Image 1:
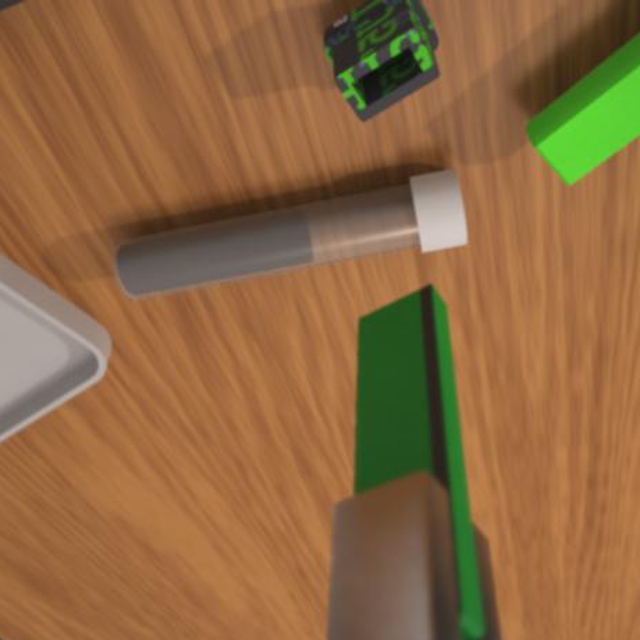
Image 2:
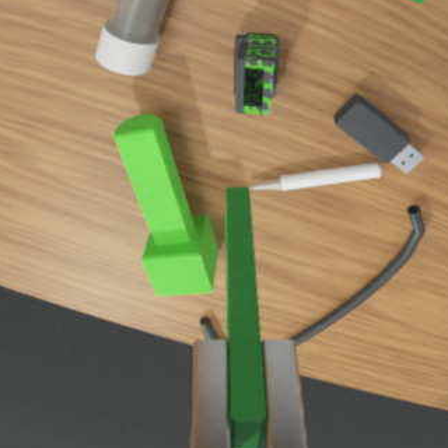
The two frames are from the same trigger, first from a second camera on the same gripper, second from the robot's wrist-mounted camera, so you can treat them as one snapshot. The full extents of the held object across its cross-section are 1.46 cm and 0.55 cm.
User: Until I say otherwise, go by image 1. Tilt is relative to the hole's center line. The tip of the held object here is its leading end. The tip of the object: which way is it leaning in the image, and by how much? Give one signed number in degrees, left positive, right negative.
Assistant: -3°
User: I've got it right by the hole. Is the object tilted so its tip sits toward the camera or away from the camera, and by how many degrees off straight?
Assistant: Tip away from the camera, 5°
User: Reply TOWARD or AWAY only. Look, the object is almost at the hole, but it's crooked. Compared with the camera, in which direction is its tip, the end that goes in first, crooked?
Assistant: AWAY
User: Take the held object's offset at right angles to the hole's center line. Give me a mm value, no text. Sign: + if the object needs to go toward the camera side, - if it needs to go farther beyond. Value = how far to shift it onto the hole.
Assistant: 2
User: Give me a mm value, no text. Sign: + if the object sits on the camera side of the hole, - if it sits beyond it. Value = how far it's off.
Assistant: -2
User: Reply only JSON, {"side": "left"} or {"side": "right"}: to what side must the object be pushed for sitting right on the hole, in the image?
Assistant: {"side": "right"}
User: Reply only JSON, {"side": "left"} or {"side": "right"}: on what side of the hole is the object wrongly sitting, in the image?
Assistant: {"side": "left"}
